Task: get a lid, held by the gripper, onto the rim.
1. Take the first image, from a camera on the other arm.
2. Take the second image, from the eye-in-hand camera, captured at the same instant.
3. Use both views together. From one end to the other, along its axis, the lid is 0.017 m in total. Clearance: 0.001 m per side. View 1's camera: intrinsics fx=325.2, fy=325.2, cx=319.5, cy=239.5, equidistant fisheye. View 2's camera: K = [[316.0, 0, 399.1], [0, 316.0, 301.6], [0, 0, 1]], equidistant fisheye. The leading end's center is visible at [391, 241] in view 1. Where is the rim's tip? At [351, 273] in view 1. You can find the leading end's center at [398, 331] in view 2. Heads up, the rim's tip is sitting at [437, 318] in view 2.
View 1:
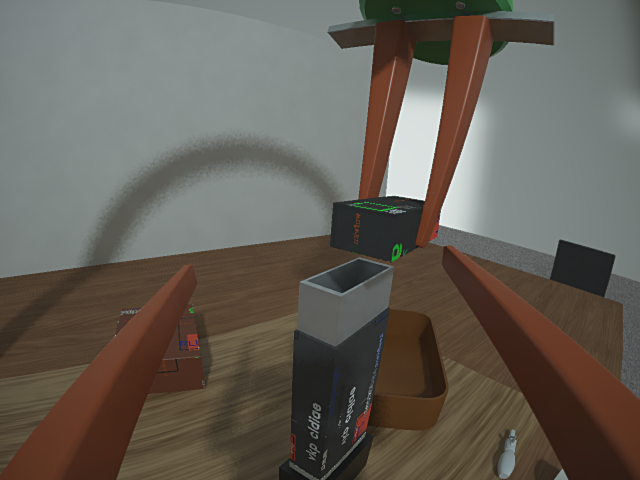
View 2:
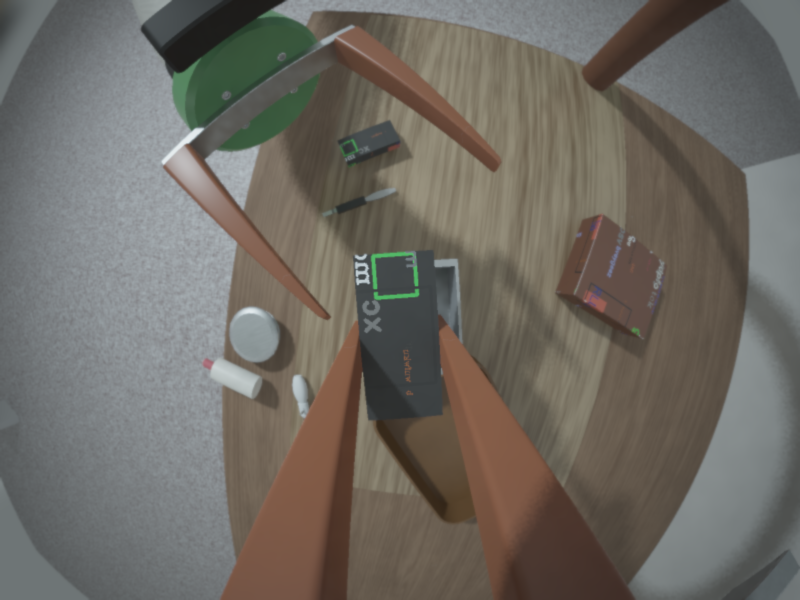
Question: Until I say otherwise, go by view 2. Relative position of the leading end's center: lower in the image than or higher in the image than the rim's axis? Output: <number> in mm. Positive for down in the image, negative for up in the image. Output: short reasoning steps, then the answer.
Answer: Leading end at [398, 331], rim at [437, 318]
Gap along the axis ≈ 18.8 mm
Pushed straight on, it lands at [398, 324]
Its miss has a component of 5.1 px down in the image
Scale that way ≈ 2.33 px/mm
Offset = 5.1 / 2.33 = 2.2 mm
=> 2.2

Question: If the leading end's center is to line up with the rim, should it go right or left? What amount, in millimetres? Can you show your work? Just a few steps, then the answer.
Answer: Leading end at [398, 331], rim at [437, 318]
Gap along the axis ≈ 18.8 mm
Pushed straight on, it lands at [398, 324]
Its miss has a component of 39.2 px left
Scale that way ≈ 2.35 px/mm
Offset = 39.2 / 2.35 = 16.7 mm
=> Right, 16.7 mm

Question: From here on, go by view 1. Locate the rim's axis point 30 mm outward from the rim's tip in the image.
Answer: [358, 209]

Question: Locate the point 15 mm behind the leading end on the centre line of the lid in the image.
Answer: [395, 206]

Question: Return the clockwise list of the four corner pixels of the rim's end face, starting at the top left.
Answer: [299, 281], [359, 257], [394, 266], [340, 296]

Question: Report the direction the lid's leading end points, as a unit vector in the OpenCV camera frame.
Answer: [-0.07, 0.97, 0.25]

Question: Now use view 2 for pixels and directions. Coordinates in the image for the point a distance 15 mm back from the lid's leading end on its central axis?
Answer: [399, 338]

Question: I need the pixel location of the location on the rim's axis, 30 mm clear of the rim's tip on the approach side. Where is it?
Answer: [449, 329]

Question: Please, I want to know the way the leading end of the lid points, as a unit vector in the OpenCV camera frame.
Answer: [-0.01, -0.07, 1.00]

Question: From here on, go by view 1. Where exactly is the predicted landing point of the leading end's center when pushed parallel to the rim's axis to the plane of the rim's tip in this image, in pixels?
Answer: [385, 282]
